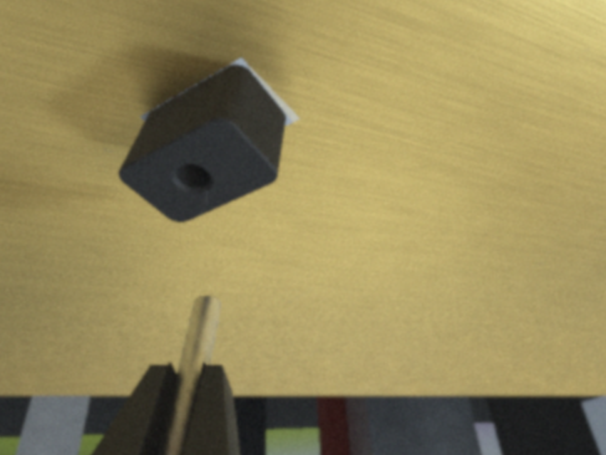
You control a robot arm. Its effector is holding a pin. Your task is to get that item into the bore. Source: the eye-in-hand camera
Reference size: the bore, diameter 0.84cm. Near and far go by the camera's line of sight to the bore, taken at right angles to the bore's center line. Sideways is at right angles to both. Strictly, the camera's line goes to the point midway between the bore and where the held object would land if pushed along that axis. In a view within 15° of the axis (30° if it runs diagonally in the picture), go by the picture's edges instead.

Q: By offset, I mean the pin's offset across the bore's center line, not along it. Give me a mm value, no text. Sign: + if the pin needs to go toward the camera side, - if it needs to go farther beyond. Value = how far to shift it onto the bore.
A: 41.6
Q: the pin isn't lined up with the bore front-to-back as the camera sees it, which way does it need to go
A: forward, toward the camera
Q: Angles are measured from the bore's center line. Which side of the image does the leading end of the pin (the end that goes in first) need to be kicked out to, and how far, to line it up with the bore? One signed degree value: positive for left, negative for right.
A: -2°
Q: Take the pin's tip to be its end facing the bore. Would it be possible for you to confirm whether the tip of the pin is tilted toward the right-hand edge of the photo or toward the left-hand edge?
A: It is tilted toward the left-hand edge.
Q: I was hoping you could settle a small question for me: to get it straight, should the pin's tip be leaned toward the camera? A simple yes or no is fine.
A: No
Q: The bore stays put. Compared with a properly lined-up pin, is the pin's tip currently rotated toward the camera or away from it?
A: The tip is rotated 2° toward the camera.
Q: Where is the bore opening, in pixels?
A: (192, 178)
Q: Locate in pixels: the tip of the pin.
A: (208, 298)
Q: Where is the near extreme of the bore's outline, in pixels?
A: (195, 167)
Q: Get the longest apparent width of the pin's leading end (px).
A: 18 px
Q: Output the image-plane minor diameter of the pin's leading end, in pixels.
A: 9 px
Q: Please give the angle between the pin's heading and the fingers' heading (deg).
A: 3 deg
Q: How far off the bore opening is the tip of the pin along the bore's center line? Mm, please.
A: 7.1 mm
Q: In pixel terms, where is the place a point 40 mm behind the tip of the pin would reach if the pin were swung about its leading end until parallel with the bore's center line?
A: (173, 443)
